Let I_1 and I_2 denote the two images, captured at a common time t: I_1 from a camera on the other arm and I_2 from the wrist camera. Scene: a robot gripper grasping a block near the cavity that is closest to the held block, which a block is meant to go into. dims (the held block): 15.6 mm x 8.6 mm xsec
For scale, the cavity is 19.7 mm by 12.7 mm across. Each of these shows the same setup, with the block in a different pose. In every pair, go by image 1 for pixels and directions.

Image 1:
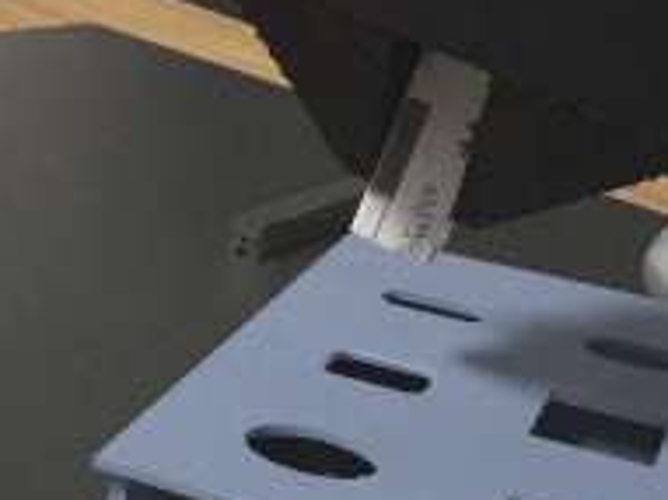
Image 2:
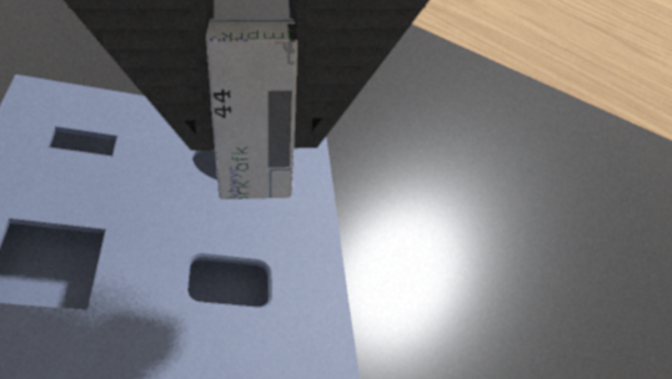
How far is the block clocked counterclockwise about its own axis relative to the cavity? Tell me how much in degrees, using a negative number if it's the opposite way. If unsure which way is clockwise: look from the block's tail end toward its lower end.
0
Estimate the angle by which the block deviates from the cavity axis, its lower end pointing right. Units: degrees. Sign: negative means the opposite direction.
-12
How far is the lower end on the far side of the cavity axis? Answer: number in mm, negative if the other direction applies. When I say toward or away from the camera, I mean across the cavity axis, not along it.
-5.6
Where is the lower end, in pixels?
(395, 240)
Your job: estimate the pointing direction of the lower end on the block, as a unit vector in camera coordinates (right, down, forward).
[-0.23, 0.76, 0.61]

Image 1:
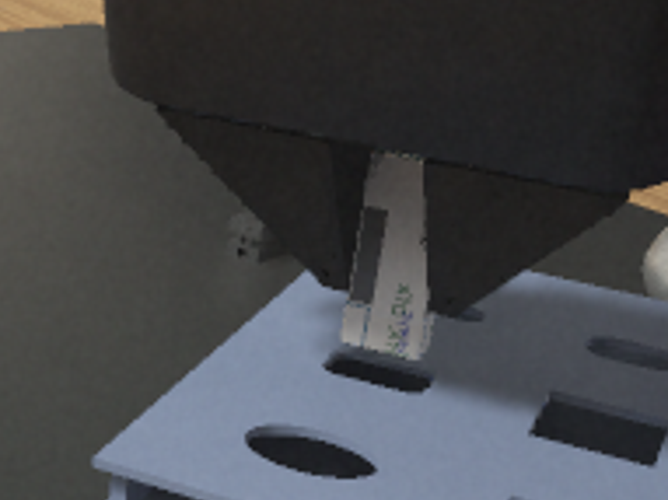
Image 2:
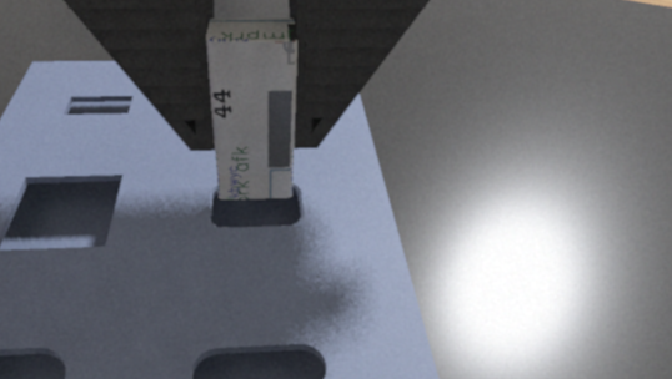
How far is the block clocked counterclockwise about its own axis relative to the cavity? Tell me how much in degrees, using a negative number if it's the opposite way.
0
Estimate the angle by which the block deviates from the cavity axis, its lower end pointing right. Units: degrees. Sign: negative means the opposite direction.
0
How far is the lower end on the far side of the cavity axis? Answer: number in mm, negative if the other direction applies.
0.0
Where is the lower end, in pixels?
(384, 343)
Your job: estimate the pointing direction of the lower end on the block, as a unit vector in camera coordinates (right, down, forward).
[-0.06, 0.88, 0.46]

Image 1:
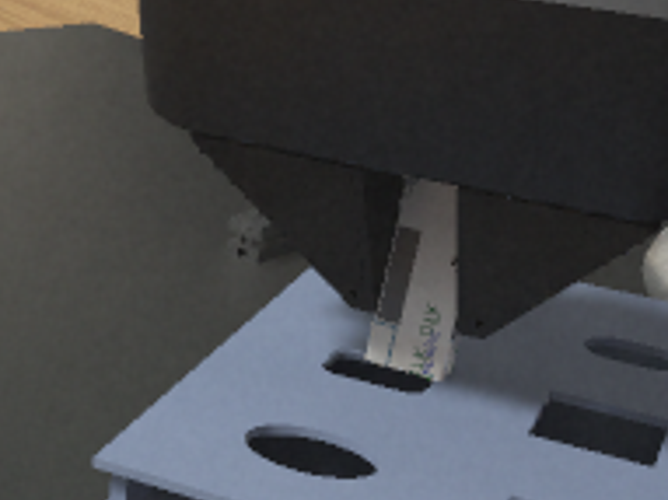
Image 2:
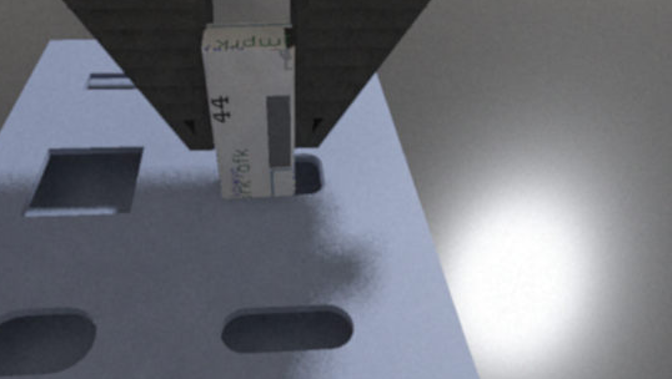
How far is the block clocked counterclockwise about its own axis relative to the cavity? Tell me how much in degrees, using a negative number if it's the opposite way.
0
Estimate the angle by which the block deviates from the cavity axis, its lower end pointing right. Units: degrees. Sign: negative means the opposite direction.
-3
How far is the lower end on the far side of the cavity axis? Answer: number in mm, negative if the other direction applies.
2.7
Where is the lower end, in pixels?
(408, 365)
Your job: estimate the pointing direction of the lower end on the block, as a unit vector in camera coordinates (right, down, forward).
[-0.13, 0.90, 0.41]

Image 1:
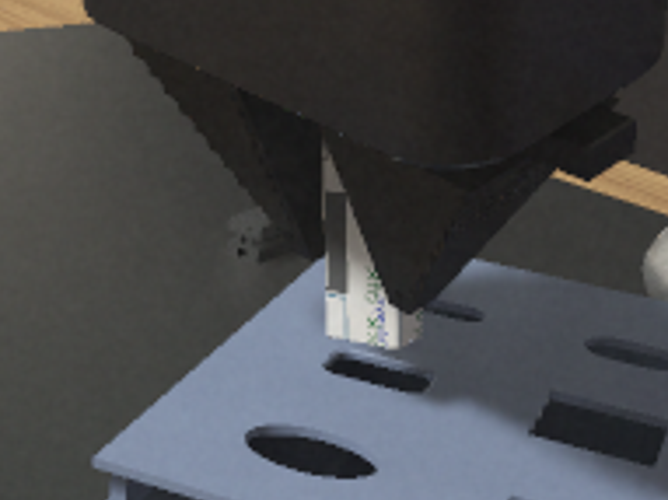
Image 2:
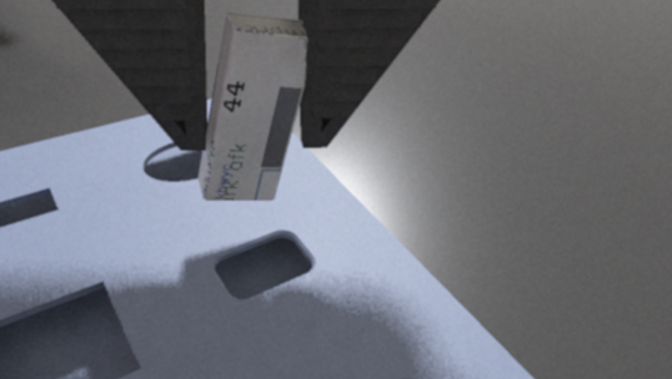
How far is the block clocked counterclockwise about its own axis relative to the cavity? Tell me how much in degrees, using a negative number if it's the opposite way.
-16
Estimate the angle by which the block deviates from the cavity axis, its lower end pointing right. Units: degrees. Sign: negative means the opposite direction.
10
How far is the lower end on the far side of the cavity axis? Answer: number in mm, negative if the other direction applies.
-11.9
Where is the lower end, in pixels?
(373, 335)
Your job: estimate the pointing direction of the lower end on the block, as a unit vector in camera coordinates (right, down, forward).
[0.09, 0.92, 0.39]

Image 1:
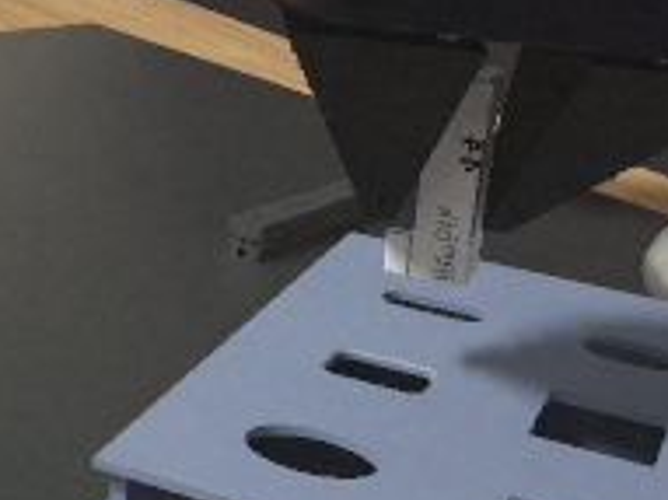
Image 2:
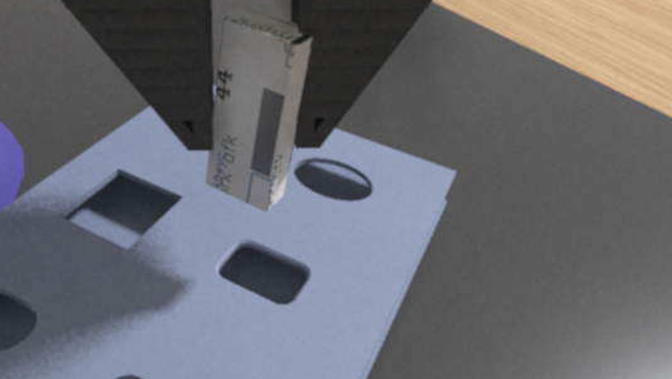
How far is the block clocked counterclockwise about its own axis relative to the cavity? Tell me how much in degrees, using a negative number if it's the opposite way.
0
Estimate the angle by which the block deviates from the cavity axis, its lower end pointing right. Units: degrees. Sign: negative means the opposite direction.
4
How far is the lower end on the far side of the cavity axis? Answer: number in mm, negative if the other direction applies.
-1.8
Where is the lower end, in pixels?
(430, 269)
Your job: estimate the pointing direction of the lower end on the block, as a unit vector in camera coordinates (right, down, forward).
[0.03, 0.85, 0.52]

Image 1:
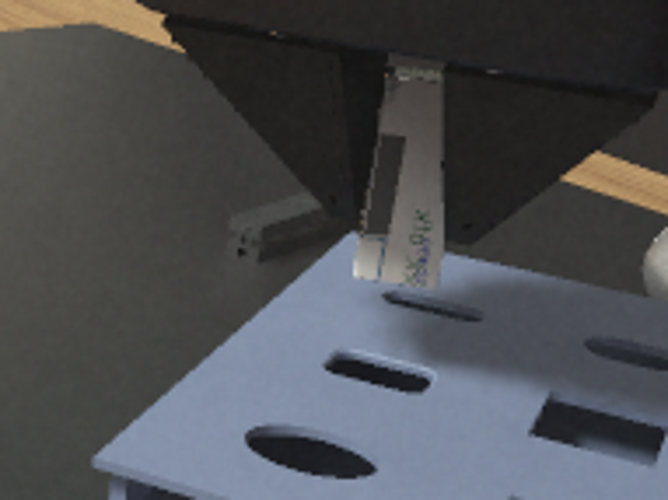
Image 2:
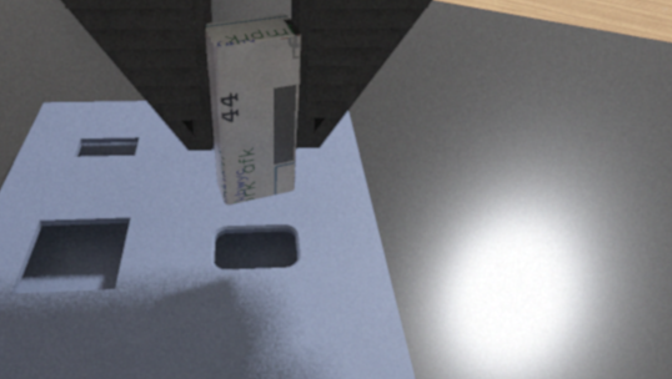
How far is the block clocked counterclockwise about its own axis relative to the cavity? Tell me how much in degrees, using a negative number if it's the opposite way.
15
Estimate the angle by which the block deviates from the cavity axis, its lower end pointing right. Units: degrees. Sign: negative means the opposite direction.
0
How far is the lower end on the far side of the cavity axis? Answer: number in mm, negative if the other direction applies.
0.1
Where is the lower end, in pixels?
(395, 276)
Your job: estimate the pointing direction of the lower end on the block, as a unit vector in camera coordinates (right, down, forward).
[-0.07, 0.89, 0.45]
